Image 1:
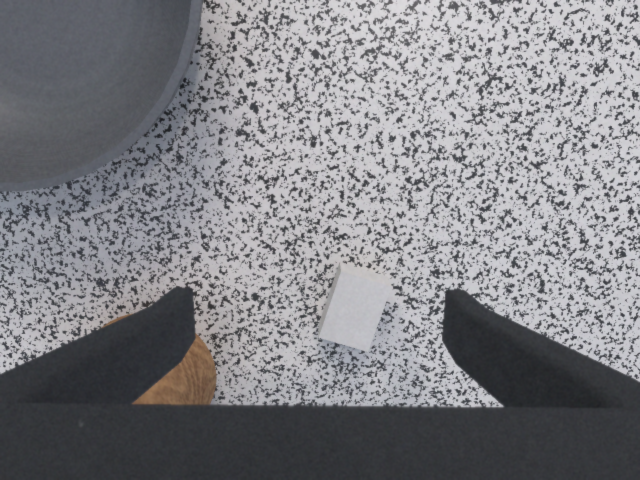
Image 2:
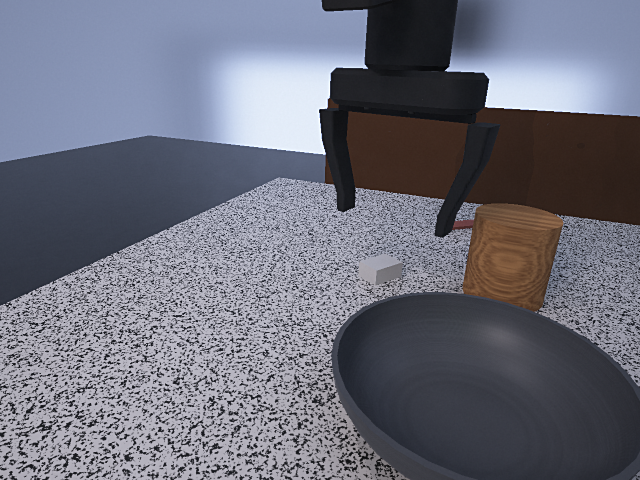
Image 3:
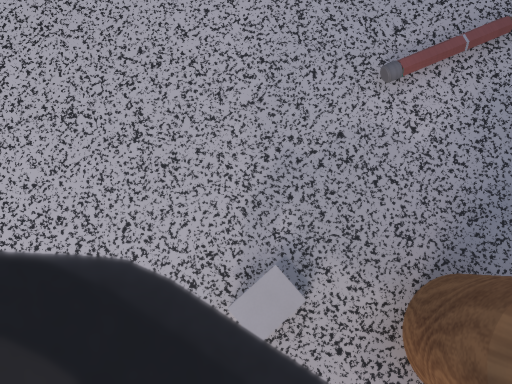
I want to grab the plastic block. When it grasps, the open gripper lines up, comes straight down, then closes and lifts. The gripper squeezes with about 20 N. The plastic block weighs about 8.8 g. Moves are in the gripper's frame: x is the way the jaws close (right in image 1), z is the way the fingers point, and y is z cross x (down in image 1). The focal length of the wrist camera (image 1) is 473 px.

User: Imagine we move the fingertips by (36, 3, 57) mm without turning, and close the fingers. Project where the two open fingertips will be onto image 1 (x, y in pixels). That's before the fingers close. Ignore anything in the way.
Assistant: (312, 270) and (493, 272)

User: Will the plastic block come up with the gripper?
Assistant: No

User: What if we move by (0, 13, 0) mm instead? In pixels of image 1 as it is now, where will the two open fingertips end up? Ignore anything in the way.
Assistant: (196, 352) and (440, 354)

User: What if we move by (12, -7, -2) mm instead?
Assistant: (231, 296) and (486, 298)
